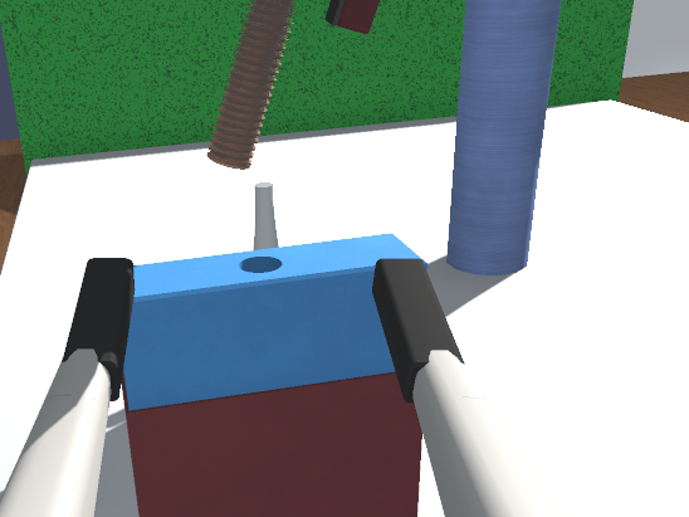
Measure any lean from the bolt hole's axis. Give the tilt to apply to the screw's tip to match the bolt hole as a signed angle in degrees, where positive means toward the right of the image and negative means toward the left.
+19°
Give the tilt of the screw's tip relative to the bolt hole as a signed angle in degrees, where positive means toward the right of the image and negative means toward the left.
-19°
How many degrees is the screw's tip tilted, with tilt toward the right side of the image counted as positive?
-19°
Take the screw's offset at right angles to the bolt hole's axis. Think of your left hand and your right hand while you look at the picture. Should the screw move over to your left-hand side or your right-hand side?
It should move over to the right-hand side.
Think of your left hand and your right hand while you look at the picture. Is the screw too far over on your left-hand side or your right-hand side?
It's too far over on the left-hand side.
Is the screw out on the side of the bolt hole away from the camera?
No
